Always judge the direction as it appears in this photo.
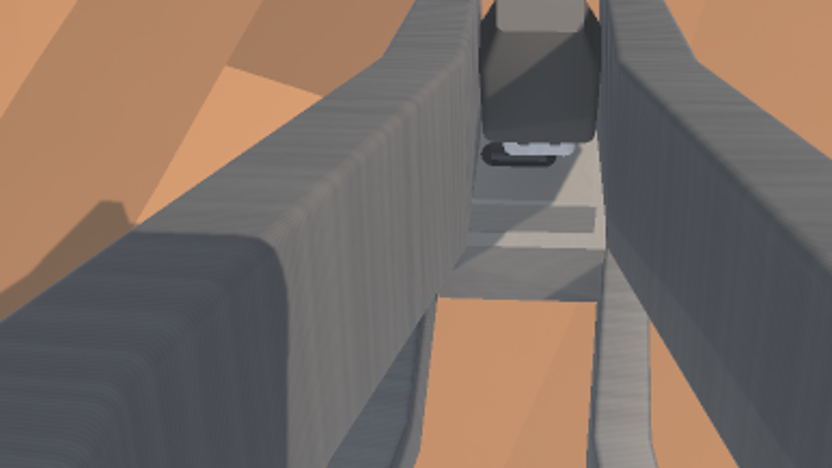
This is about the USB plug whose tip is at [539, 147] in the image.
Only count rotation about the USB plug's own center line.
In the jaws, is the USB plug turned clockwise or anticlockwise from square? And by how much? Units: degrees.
0°

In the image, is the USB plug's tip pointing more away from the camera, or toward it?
Away
